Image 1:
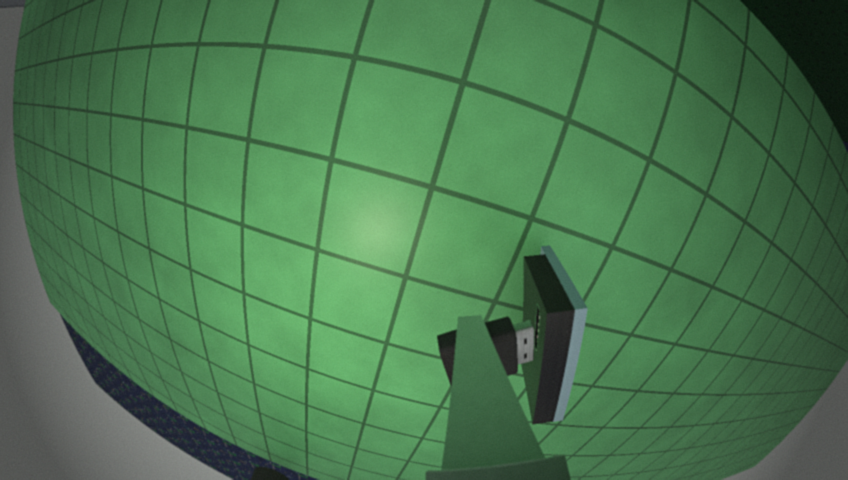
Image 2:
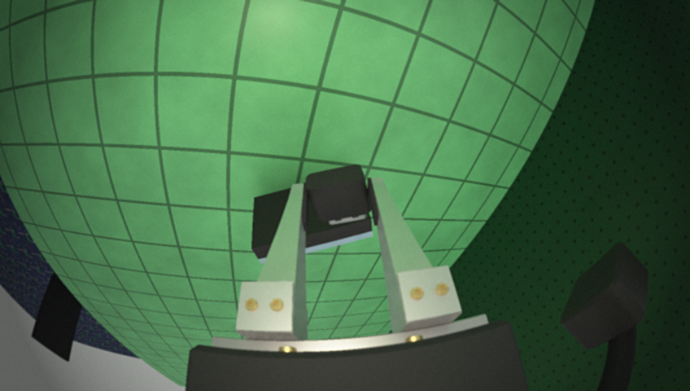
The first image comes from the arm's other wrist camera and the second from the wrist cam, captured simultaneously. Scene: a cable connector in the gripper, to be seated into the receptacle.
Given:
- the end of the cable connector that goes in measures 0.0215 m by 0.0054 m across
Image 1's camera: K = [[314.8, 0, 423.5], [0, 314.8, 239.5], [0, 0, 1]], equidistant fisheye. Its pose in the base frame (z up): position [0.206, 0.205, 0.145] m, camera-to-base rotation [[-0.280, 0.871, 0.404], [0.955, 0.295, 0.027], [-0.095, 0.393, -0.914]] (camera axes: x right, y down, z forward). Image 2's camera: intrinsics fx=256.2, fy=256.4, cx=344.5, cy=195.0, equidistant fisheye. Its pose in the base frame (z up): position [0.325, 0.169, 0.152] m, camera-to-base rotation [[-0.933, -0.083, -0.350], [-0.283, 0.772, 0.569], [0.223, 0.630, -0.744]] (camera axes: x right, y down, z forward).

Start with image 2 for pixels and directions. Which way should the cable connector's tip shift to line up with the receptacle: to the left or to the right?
left
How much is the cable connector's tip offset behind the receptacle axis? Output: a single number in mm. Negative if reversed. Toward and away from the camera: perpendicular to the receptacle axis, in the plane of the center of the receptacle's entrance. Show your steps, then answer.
Image 2: tip at [347, 217], receptacle at [337, 210]
Image 1: tip at [531, 341], receptacle at [537, 328]
Let g be the gap along the axis, d the offset away from image 2's camera, and s the offset to the right in image 2
s ≈ 5.1 mm
In image 2 it looks -5.0 mm out along the axis: 0.71 g + 0.7 d - 0.02 s = -5.0
In image 1 it looks 2.4 mm out along the axis: 0.98 g + 0.13 d - 0.13 s = 2.4
Solving: g = 4.7 mm, d = -11.7 mm
Answer: -11.7
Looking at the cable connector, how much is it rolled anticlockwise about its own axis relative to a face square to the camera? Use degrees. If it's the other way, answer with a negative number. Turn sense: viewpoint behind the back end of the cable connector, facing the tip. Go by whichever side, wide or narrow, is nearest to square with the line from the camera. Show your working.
Across its tip, its midline runs from [328, 221] to [366, 214]
Square to the camera, that would run from [329, 224] to [365, 211]
So it's rolled about 11° clockwise
Answer: -11
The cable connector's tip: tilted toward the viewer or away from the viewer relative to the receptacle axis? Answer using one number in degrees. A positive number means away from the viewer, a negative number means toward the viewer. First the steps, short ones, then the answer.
Tip at [347, 217]
30 mm back along its center line: [335, 182]
If it were straight, that would be at [339, 174]
The difference has a component of 5.7 px toward the viewer
At about 1.3 px/mm, that's 5.7 / 1.3 = 4.4 mm
Its back end leans asin(4.4 / 30) = 8° that way, so its tip points away from the viewer
Answer: 8
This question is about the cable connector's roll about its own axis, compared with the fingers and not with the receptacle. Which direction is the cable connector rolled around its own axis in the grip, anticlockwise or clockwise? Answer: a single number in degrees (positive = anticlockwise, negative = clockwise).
0
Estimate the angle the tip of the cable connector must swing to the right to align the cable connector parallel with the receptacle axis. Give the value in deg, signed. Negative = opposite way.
-5
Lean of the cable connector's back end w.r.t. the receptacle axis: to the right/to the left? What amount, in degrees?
left, 5°
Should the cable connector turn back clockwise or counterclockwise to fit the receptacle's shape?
counterclockwise
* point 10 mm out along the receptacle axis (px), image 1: [513, 330]
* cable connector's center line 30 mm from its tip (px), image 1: [455, 361]
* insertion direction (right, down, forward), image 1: [0.99, -0.09, -0.14]
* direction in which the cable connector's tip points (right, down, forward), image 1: [0.97, -0.24, -0.05]
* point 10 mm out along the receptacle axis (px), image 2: [334, 198]
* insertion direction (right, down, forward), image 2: [0.13, 0.74, 0.66]
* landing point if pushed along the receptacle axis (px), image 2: [348, 223]
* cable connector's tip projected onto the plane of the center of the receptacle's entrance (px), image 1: [543, 339]
